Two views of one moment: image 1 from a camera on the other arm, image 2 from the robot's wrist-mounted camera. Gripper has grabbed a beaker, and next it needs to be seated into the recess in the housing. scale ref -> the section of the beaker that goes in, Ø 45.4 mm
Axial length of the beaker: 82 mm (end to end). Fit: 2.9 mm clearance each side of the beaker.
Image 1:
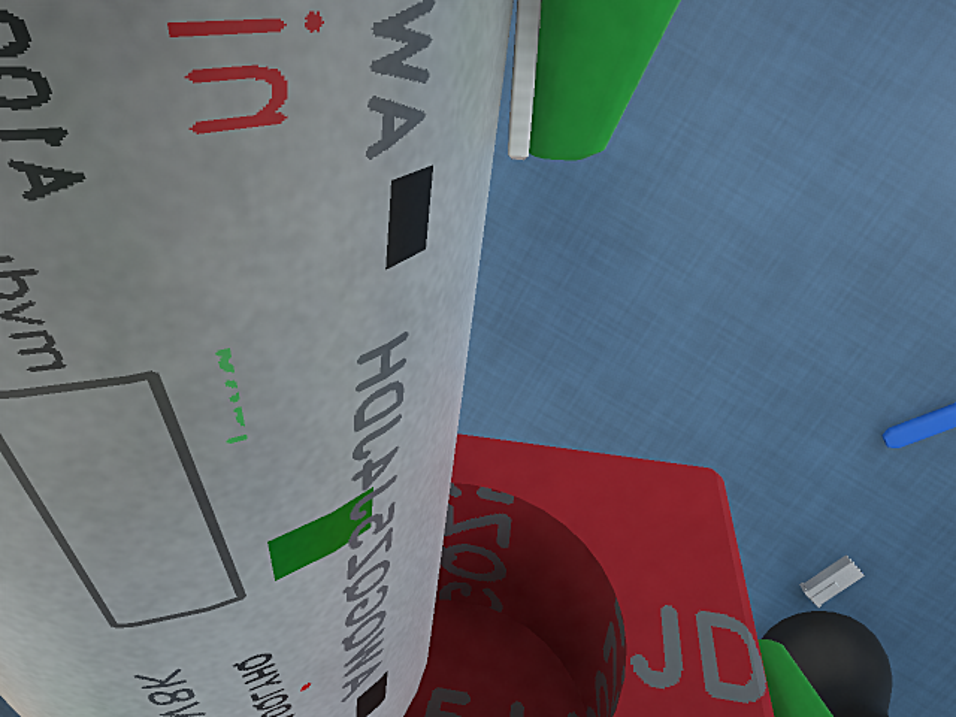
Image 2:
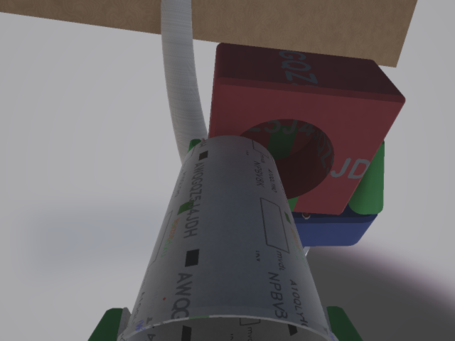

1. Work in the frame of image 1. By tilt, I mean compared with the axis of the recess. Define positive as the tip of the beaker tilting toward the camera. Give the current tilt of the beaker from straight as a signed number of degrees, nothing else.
2.1
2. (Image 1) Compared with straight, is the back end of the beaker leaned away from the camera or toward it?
Away from the camera
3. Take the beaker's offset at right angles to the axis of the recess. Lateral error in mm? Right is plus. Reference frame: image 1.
-24.0 mm
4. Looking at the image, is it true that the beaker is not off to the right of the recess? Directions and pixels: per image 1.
Yes
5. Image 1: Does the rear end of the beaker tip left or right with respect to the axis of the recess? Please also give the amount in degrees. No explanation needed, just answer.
left, 0.4°
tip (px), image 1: [258, 634]
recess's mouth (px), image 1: [439, 616]
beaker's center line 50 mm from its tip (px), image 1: [172, 296]
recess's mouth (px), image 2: [278, 164]
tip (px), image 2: [228, 174]
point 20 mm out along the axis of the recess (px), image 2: [284, 196]
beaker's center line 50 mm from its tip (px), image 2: [228, 266]
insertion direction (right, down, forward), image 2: [-0.01, -0.68, 0.73]
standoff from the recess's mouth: 1.0 mm
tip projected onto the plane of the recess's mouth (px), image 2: [228, 172]
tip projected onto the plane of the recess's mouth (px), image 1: [259, 639]
